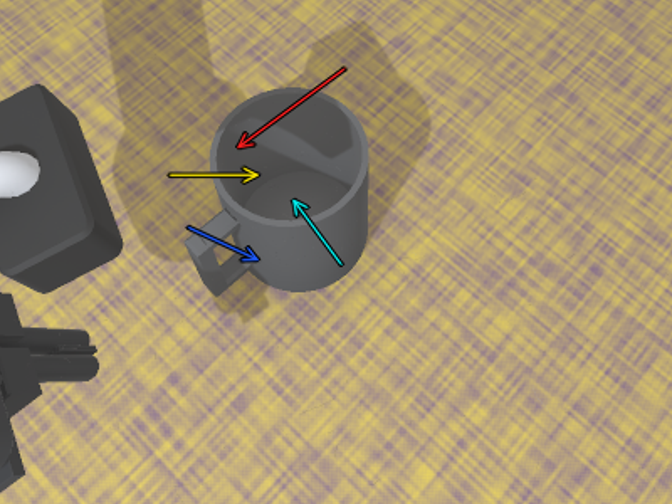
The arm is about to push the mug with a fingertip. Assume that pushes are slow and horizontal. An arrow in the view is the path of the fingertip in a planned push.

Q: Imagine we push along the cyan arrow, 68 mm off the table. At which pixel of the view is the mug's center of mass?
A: (289, 206)

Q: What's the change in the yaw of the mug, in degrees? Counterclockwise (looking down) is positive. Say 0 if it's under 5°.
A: 0
